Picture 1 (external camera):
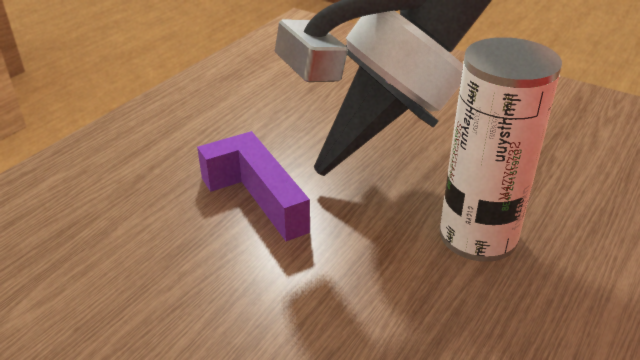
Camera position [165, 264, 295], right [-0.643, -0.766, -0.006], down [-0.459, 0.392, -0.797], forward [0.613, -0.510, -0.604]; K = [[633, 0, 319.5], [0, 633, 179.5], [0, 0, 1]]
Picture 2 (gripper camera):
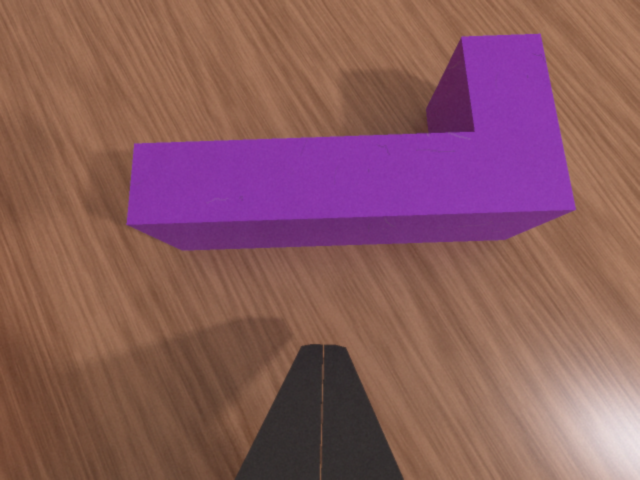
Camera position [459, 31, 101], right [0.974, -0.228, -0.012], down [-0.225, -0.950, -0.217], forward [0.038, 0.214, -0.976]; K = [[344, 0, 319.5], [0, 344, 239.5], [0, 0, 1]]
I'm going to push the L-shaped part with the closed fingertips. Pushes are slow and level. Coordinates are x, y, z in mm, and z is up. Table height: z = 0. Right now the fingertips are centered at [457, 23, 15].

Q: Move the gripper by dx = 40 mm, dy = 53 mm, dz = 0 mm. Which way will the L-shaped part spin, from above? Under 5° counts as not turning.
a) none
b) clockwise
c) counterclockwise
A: c

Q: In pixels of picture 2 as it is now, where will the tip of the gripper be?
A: [422, 119]

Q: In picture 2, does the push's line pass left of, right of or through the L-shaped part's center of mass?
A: Right of it

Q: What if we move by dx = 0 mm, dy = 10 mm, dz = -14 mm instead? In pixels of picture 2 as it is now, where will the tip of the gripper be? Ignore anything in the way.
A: [315, 310]
